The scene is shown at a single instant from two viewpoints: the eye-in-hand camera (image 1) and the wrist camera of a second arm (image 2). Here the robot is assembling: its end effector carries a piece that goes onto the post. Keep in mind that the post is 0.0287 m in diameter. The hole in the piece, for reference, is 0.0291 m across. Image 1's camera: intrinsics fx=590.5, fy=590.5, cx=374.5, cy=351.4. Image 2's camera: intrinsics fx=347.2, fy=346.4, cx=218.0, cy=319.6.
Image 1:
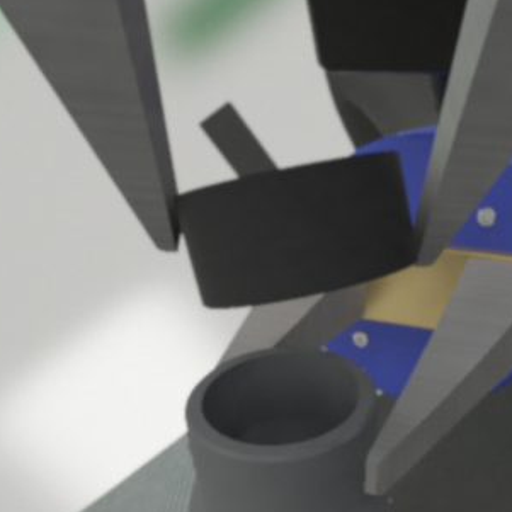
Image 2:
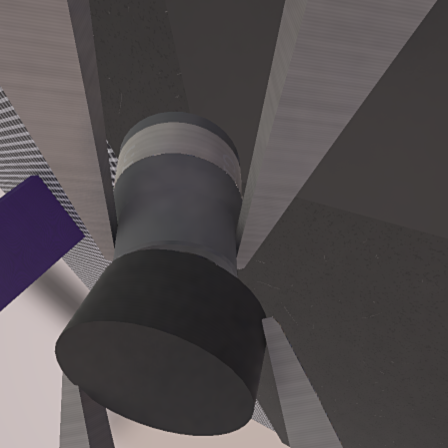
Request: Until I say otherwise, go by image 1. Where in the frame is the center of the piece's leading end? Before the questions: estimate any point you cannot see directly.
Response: (311, 281)
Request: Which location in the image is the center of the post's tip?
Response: (281, 393)
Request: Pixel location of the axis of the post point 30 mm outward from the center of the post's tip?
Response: (262, 196)
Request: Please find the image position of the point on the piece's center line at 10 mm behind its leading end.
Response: (296, 214)
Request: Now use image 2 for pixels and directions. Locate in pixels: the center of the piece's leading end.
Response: (182, 318)
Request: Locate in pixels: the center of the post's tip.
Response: (175, 281)
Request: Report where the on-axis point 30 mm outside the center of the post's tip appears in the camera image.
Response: (169, 413)
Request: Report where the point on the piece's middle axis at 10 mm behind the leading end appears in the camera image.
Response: (164, 361)
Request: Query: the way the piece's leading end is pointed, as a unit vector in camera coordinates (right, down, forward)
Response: [0.23, -0.74, 0.64]
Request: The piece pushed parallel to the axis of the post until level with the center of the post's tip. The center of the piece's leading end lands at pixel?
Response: (184, 256)
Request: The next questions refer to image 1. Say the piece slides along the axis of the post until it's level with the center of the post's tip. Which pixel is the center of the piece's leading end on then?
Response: (316, 361)
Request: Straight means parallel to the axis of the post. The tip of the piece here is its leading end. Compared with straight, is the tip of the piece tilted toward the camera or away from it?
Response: The tip is tilted 19° toward the camera.
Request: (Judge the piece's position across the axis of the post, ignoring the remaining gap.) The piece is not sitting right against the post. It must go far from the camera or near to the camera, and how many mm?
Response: Near to the camera, by 8.2 mm.
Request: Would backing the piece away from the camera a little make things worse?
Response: Yes
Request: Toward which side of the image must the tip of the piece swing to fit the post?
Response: Left
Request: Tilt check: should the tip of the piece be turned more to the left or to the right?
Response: left
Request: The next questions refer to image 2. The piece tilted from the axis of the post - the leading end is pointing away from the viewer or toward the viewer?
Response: Away
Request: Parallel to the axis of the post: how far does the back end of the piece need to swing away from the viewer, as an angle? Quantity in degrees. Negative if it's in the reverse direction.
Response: 13
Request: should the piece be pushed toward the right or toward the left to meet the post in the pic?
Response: toward the left
